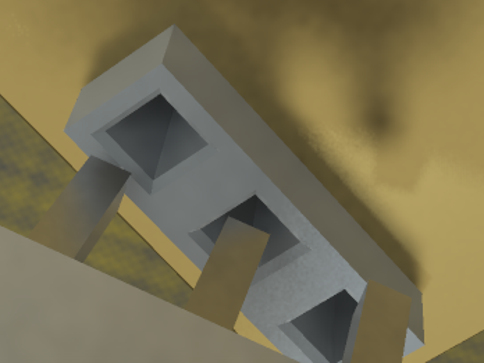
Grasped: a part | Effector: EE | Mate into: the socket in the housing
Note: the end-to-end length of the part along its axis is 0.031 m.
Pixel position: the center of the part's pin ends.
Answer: x=241, y=244
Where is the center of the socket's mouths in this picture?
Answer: x=249, y=241
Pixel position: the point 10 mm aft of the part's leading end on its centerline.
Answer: x=208, y=320
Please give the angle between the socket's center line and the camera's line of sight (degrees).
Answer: 41°
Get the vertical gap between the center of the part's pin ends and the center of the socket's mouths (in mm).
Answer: 4 mm
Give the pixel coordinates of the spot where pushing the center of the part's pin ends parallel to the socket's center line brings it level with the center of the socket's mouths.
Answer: x=246, y=214
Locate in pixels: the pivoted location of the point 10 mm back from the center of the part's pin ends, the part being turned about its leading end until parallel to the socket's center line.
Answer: x=226, y=341
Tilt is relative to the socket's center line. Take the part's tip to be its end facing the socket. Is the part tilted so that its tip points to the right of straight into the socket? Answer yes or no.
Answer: yes
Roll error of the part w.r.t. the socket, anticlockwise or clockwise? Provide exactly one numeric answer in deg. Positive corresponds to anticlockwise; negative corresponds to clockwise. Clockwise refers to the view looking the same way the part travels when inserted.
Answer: 32
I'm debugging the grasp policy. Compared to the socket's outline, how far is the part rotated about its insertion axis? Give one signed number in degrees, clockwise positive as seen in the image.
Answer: -32°
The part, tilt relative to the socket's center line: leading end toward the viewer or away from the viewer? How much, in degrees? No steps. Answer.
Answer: away, 8°
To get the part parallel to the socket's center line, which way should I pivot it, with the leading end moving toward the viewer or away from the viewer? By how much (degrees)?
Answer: toward, 8°
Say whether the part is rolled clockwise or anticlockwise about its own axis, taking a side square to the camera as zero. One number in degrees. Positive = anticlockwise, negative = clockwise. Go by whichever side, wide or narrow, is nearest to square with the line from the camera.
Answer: 1
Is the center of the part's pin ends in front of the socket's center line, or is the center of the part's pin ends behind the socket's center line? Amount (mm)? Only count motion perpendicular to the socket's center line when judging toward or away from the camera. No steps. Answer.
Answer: in front, 3 mm
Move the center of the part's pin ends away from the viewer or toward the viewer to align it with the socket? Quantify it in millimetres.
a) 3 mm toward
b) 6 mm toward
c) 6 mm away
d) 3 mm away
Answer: d
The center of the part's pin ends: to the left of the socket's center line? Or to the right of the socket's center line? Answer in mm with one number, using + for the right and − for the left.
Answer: -1
